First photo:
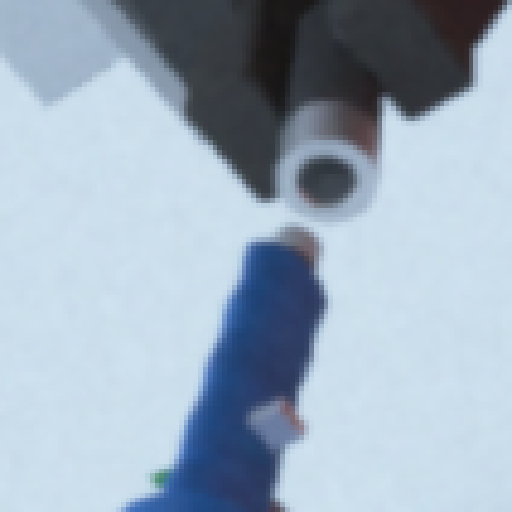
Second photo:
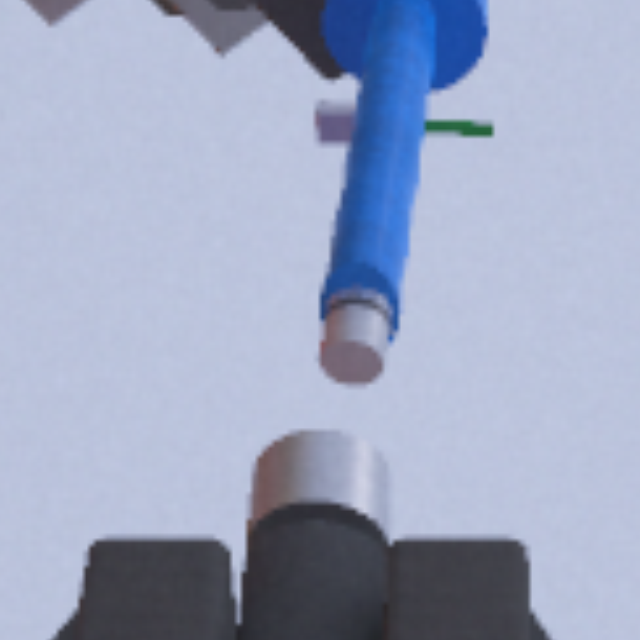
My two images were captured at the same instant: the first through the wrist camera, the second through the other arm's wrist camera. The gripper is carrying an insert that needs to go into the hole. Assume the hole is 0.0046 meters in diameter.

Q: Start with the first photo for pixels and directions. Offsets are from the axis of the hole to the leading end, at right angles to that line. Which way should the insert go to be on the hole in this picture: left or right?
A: right

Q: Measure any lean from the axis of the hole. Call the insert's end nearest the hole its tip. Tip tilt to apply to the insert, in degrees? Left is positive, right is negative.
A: +6°
